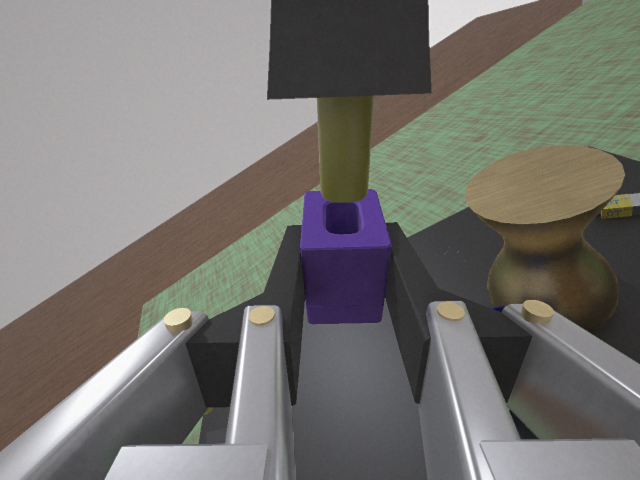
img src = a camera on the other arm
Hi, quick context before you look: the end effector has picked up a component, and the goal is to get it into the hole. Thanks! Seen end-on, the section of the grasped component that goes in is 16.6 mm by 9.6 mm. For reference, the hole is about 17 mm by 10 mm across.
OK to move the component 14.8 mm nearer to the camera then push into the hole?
Not yet. That move goes the wrong way. Shift the component 14.8 mm further from the camera. Then push it straight in.
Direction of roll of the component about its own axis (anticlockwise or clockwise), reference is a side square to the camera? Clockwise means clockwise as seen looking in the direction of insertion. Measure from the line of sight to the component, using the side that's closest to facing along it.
Anticlockwise
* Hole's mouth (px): (342, 214)
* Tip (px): (342, 183)
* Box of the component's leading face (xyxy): [321, 167, 366, 202]
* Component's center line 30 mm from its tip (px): (344, 12)
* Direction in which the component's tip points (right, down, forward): [0.04, 0.79, 0.61]
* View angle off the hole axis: 57°
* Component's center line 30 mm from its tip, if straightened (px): (344, 11)
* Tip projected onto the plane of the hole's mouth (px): (342, 247)
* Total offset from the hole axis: 14.8 mm
